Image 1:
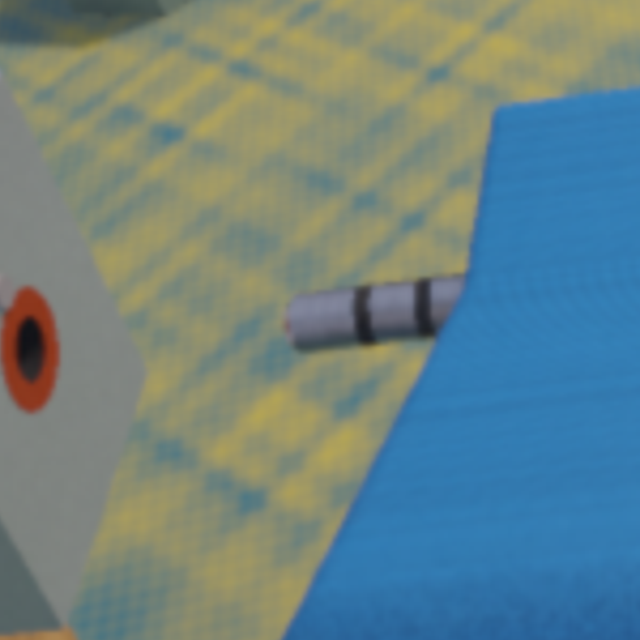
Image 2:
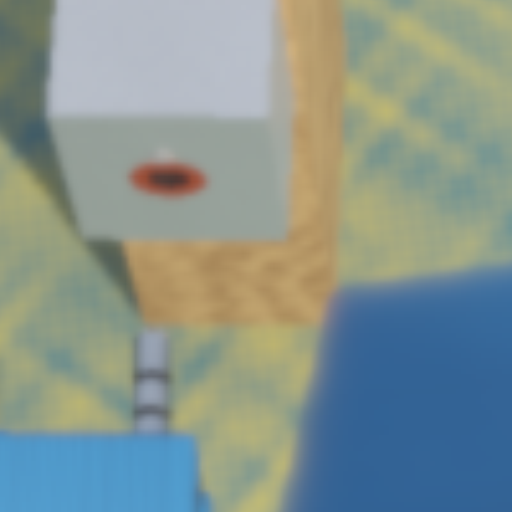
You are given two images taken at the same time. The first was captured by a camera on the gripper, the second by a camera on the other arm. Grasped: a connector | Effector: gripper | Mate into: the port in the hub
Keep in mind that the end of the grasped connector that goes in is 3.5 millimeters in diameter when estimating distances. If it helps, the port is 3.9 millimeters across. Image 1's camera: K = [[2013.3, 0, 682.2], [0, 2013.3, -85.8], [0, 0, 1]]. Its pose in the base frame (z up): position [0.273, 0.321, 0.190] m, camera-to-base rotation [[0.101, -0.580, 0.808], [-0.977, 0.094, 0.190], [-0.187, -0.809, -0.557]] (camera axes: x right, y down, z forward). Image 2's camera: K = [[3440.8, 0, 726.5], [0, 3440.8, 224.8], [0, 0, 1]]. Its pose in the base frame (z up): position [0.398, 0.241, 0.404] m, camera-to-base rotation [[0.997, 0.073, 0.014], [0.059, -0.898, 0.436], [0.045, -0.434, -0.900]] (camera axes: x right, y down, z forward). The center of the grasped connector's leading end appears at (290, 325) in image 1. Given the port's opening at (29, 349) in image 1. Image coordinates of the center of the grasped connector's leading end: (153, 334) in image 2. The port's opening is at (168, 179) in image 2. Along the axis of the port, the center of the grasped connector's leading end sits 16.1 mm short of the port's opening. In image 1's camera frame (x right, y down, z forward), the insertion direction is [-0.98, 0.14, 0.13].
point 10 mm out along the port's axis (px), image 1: (191, 330)
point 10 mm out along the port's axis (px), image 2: (162, 274)
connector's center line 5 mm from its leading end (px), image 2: (152, 384)
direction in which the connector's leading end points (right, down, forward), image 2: [-0.05, -0.91, 0.41]
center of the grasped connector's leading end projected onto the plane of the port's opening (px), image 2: (163, 179)
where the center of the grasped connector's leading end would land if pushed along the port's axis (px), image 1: (27, 355)
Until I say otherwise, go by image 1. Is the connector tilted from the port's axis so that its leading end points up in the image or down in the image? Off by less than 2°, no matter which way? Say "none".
none
